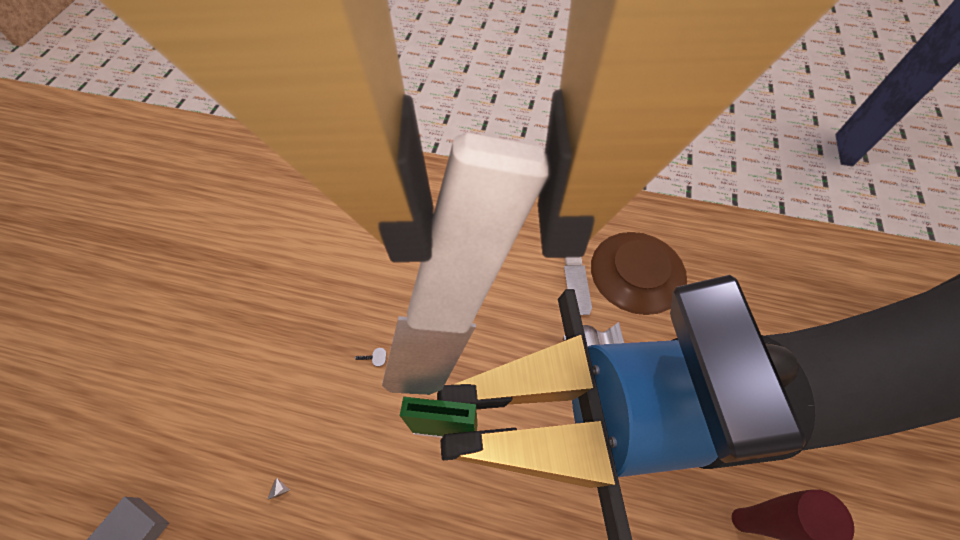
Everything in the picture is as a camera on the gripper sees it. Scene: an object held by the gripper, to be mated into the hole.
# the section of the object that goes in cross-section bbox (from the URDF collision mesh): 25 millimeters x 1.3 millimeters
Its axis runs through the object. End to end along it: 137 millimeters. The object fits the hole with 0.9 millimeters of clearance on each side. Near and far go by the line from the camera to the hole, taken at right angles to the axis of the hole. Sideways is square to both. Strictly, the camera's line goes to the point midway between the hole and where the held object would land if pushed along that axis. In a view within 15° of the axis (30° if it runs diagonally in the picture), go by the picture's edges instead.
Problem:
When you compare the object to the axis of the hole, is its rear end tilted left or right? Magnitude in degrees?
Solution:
right, 17 degrees
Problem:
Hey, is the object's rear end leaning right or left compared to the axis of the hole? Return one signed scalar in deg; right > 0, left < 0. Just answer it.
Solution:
+17
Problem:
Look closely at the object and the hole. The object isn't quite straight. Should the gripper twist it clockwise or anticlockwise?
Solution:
clockwise
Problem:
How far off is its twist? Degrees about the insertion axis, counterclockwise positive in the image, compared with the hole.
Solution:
+8
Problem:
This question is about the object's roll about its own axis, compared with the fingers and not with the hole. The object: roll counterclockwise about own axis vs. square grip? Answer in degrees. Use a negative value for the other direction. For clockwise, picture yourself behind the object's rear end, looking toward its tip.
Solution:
+1
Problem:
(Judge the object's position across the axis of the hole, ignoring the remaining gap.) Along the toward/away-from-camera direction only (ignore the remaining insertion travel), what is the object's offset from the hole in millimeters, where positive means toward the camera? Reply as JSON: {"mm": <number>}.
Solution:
{"mm": -11.4}
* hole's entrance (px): (437, 410)
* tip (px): (409, 393)
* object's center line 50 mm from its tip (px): (429, 342)
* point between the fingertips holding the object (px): (486, 230)
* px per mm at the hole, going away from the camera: 2.3
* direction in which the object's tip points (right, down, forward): [-0.26, 0.56, 0.79]
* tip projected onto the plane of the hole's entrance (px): (411, 395)
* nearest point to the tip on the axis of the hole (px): (437, 408)
